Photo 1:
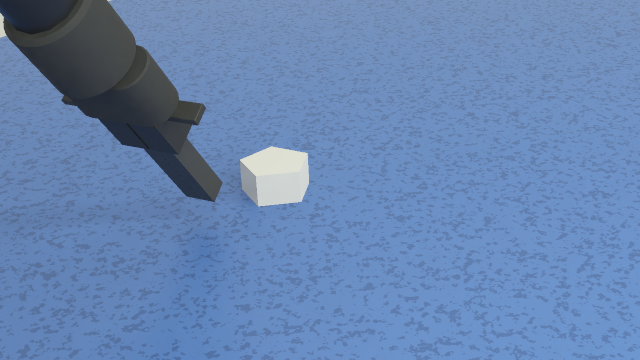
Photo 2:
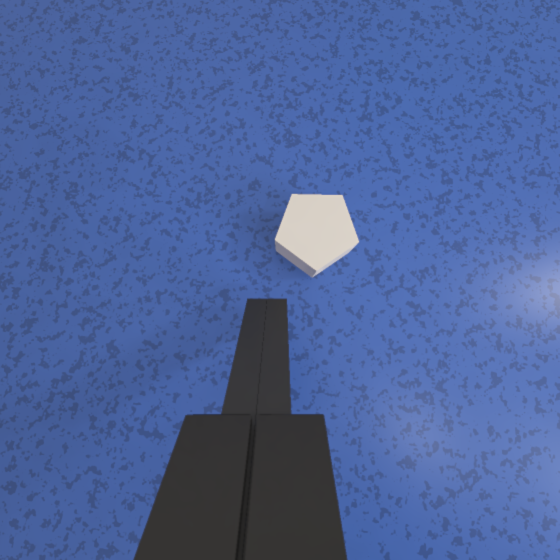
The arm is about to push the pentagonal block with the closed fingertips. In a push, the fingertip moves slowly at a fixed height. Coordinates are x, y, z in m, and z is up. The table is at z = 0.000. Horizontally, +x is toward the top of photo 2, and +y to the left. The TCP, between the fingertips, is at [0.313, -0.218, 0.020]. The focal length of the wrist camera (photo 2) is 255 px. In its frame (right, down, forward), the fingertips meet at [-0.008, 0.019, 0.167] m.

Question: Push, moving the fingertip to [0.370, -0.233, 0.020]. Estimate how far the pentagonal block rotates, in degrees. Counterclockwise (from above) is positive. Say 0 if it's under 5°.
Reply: -30

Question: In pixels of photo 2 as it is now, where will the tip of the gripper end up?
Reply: [290, 226]

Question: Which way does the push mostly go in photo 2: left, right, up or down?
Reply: up

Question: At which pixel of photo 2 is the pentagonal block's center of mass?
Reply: [314, 234]

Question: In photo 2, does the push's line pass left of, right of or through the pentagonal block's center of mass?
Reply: Left of it

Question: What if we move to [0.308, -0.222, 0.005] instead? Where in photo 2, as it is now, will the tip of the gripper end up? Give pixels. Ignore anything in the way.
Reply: [274, 318]

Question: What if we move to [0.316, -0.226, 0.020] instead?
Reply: [279, 306]
